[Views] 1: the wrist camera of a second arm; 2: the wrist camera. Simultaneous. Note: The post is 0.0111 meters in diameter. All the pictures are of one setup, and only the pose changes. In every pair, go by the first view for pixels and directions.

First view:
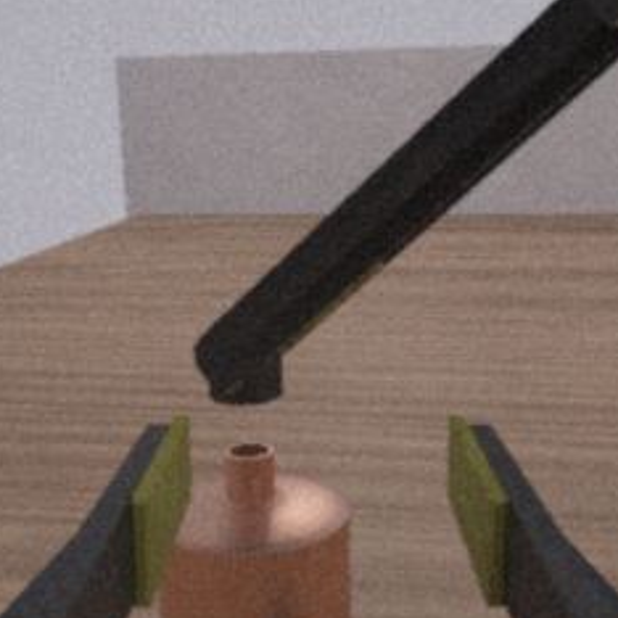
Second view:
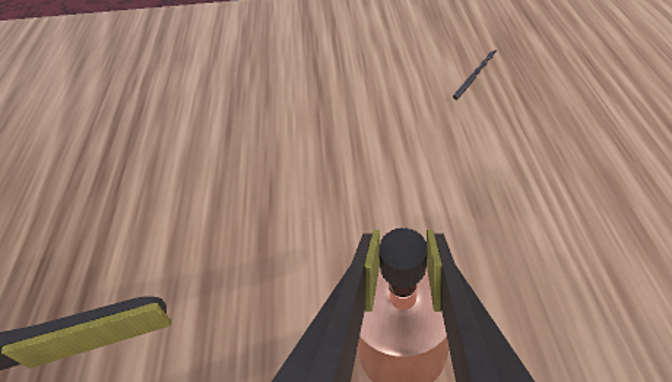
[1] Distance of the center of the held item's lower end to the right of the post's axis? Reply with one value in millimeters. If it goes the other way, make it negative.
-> 0.0
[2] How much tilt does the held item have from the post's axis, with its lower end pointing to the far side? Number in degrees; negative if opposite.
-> 0
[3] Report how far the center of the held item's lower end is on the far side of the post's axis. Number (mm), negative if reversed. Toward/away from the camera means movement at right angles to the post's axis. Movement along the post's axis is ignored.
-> 0.0
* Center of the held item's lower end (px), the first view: (246, 394)
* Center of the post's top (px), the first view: (248, 450)

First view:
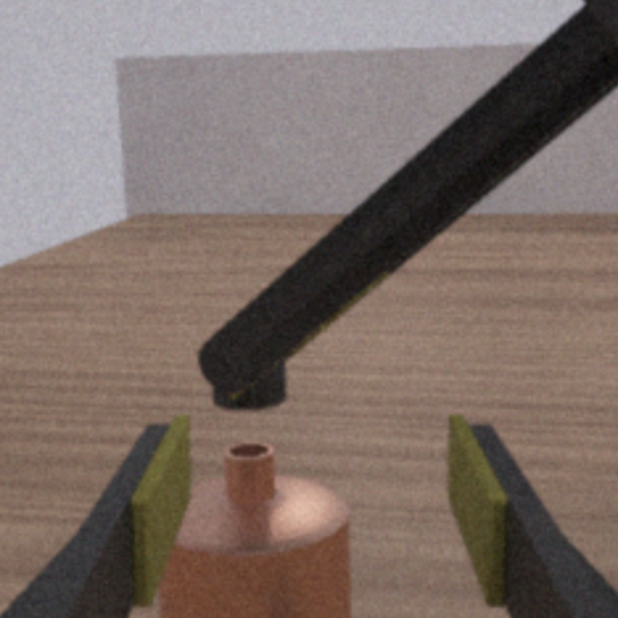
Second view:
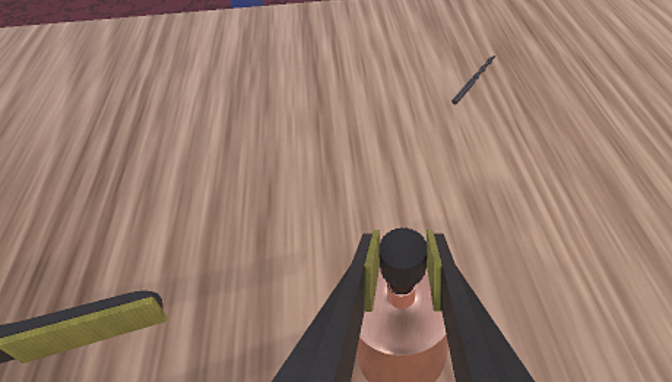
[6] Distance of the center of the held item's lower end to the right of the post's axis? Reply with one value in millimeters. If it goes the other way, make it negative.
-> 0.8
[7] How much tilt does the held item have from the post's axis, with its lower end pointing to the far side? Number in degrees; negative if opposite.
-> 0
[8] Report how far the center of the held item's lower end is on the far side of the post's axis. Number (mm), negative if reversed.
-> 0.4
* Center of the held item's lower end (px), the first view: (250, 399)
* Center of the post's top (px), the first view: (248, 450)

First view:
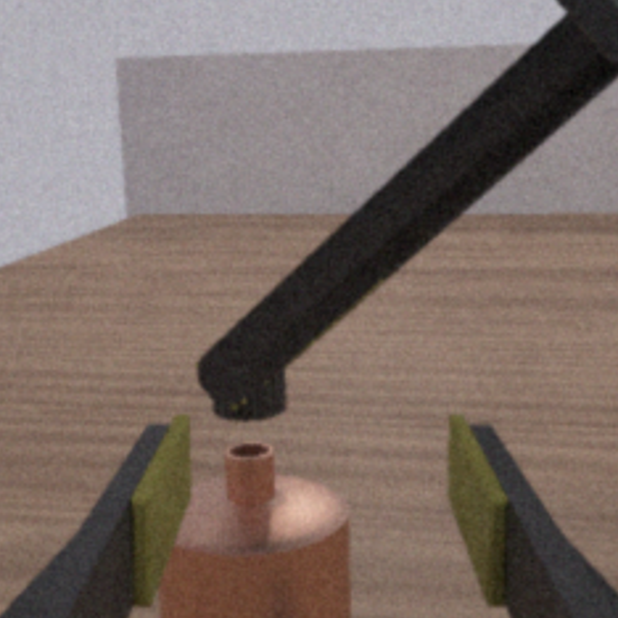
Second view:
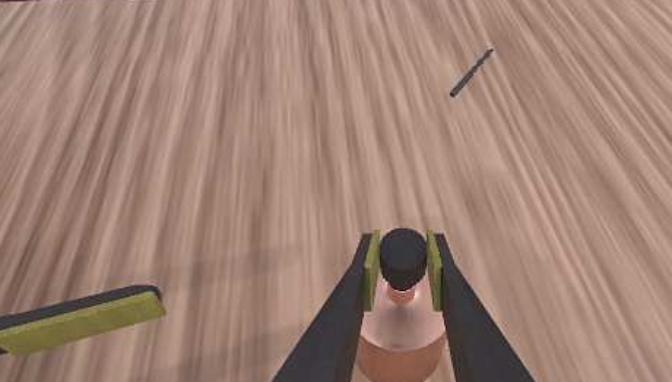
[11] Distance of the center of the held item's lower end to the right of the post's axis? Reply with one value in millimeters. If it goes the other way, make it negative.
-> 0.7
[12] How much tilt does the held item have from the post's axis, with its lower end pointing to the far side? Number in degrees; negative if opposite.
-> 2
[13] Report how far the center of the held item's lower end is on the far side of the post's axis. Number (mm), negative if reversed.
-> -0.4
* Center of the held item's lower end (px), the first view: (250, 408)
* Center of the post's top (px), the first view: (248, 450)

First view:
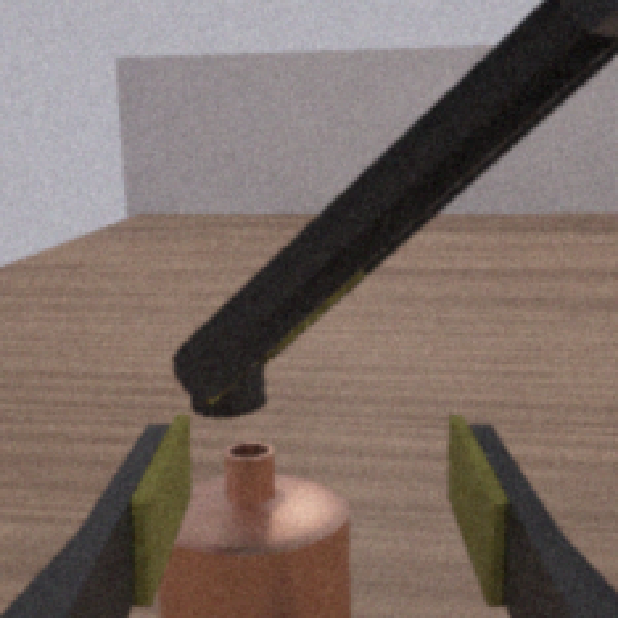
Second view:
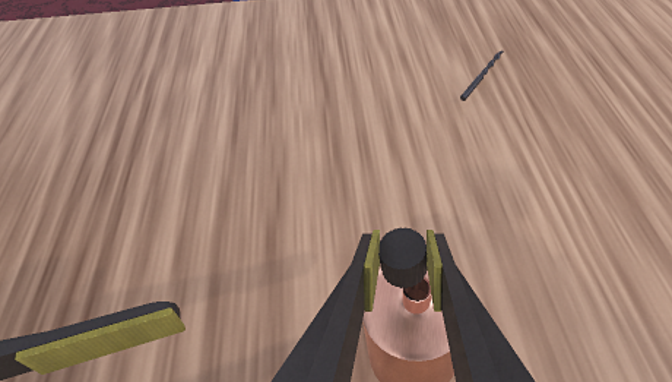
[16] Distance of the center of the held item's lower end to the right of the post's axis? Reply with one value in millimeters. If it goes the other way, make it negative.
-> -3.9
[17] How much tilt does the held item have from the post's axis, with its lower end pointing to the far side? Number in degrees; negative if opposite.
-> 3
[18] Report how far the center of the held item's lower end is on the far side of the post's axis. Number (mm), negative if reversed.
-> -3.5
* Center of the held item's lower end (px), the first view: (229, 404)
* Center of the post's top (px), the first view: (248, 450)
